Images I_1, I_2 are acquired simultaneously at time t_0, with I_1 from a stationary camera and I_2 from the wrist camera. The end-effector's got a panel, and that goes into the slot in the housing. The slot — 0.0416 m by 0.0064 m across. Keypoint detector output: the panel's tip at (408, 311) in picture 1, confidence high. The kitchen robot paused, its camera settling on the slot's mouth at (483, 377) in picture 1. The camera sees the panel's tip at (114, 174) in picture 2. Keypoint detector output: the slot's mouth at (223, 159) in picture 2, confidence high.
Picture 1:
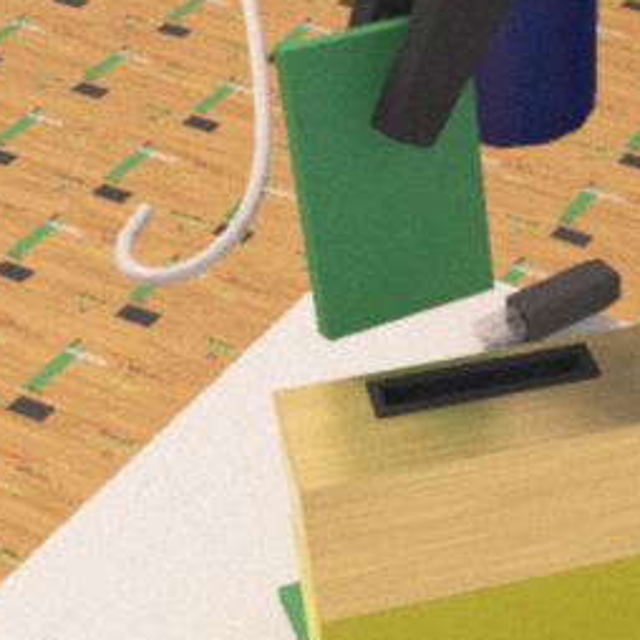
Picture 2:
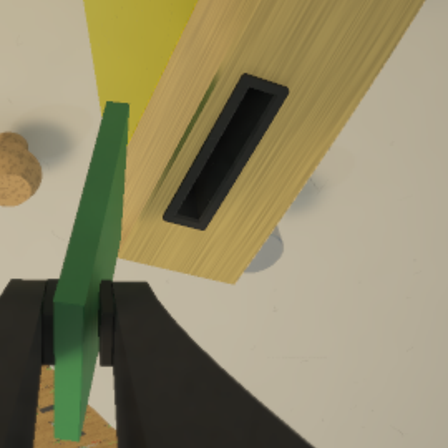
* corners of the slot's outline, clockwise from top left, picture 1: (381, 387), (575, 351), (584, 367), (387, 404)
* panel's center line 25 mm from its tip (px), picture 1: (394, 201)
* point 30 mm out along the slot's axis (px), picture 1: (474, 253)
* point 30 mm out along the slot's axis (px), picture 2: (241, 250)
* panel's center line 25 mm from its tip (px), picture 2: (98, 245)
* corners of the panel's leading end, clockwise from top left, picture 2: (106, 100), (130, 103), (121, 238), (100, 236)
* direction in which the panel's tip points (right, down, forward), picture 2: [0.19, -0.65, 0.74]
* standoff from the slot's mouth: 3 mm
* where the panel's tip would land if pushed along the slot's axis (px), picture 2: (113, 165)
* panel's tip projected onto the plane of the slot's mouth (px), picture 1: (409, 323)
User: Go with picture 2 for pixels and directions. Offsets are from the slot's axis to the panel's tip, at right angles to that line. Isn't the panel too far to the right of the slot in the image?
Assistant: No
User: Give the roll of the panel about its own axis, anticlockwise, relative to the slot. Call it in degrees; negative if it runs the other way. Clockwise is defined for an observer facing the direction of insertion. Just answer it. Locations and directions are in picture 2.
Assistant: 18
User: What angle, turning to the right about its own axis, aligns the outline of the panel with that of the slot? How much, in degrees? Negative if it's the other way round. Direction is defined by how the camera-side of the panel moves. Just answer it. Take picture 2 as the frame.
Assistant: 18
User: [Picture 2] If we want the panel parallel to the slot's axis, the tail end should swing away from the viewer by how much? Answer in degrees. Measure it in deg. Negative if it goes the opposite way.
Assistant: 5
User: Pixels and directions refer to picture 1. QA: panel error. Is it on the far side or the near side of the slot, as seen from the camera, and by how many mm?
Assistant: Far side, 22 mm
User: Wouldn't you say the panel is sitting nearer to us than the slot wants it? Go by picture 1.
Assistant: No
